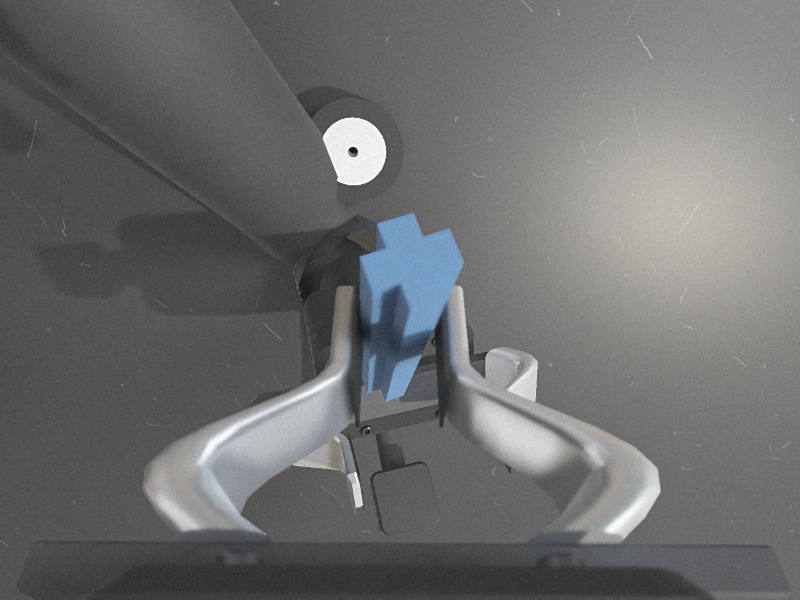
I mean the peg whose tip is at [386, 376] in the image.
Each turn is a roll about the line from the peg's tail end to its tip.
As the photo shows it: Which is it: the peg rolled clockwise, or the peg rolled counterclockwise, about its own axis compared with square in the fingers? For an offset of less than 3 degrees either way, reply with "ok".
Counterclockwise
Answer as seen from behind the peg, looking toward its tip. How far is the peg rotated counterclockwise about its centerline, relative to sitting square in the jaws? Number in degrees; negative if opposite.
20
